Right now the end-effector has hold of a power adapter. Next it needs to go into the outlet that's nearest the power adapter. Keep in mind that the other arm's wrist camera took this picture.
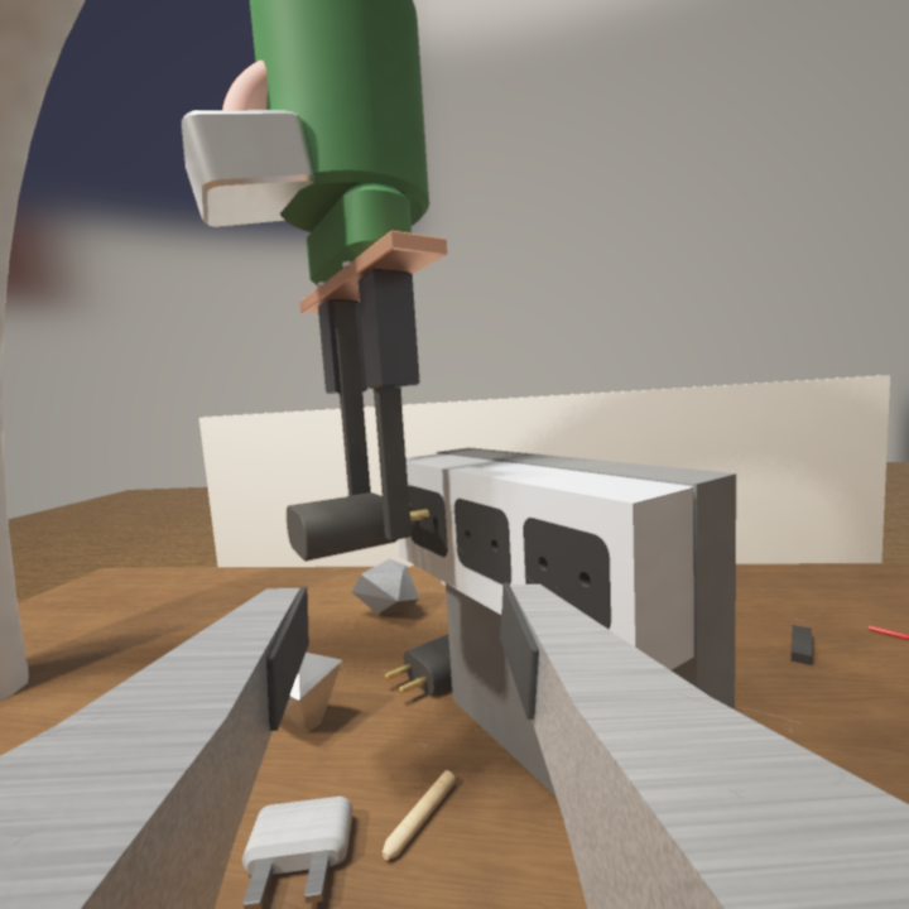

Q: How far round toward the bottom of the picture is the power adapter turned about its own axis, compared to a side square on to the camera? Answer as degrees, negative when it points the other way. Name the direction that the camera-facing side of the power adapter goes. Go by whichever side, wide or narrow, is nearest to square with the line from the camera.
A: 14
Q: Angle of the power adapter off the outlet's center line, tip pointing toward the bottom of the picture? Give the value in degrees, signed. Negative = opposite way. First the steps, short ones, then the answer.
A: Tip at (418, 510)
50 mm back along its center line: (316, 528)
If it were straight, that would be at (317, 530)
The difference has a component of 2.4 px toward the top of the picture
At about 2.3 px/mm, that's 2.4 / 2.3 = 1.0 mm
Its rear end leans asin(1.0 / 50) = 1° that way, so its tip points toward the bottom of the picture
Answer: 1
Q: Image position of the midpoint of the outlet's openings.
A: (425, 519)
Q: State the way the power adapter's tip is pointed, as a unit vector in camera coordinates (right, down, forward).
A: [0.86, -0.10, 0.50]
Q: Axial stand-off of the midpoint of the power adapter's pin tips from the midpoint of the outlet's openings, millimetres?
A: 3.5 mm
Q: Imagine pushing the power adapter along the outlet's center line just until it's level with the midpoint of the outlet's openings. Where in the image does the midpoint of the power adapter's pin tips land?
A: (425, 508)
